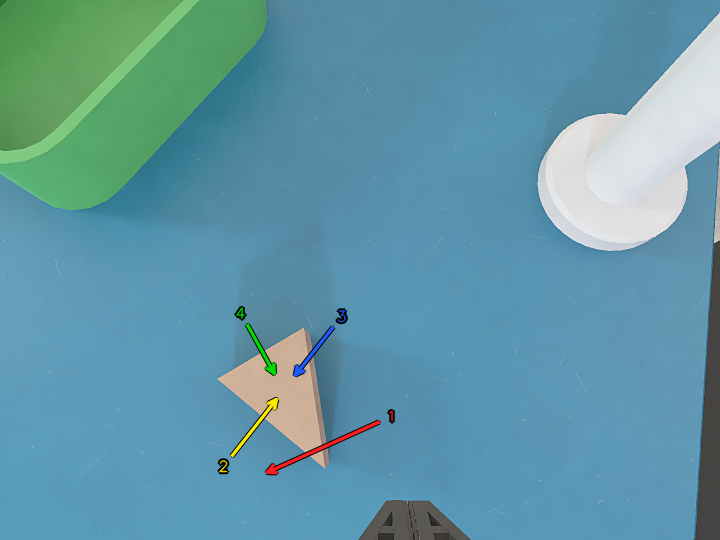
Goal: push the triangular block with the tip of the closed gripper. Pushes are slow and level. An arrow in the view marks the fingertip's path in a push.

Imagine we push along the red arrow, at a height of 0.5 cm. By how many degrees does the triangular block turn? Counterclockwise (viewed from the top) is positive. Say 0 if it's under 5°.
-50
